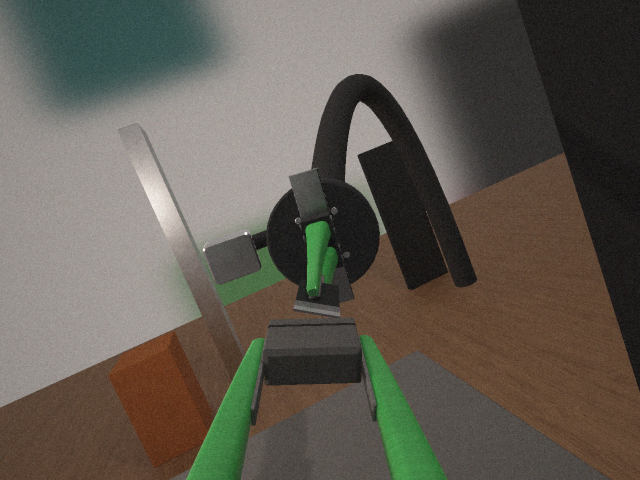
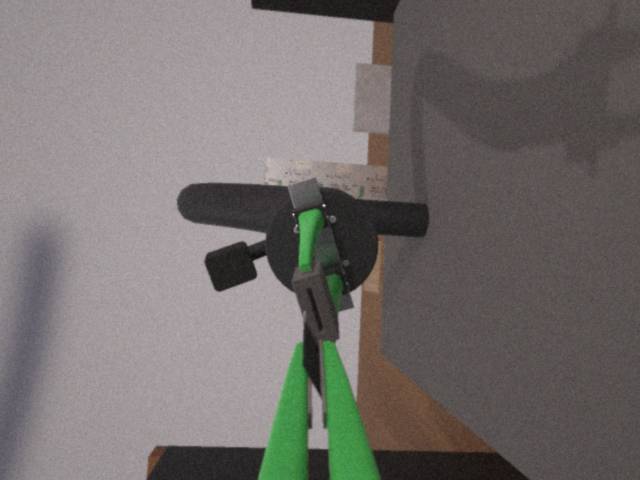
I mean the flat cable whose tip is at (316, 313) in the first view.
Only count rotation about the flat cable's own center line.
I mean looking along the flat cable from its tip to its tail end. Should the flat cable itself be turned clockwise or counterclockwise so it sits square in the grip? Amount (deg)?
26° counterclockwise
